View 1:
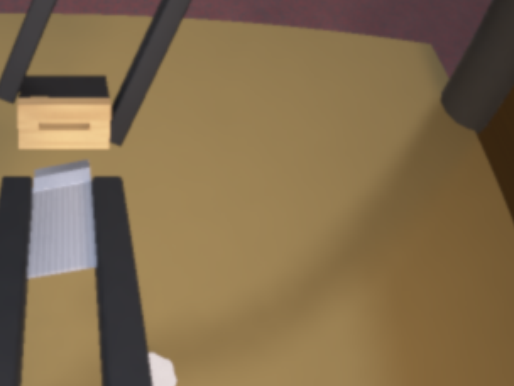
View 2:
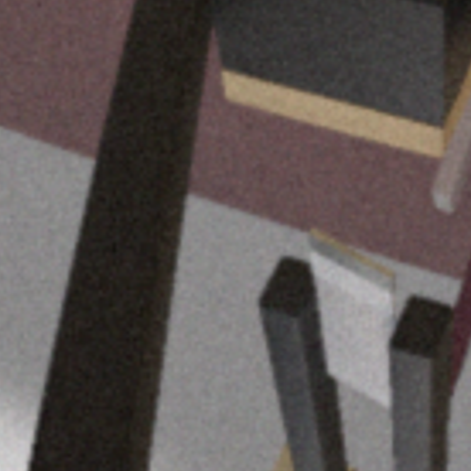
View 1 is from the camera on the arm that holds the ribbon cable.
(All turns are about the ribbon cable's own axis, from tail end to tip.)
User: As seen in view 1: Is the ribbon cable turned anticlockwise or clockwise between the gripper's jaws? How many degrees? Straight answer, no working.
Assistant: anticlockwise, 13°
